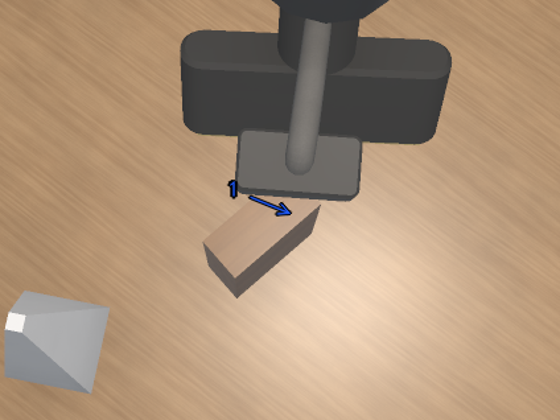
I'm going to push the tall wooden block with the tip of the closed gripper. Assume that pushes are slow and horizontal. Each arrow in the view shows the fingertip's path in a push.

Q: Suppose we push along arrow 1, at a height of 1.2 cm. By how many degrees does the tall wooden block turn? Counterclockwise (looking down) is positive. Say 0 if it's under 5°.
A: -24

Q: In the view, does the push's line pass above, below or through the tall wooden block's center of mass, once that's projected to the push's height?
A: Above it

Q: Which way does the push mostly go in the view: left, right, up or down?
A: right

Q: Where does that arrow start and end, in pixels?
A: From [250, 197] to [289, 213]
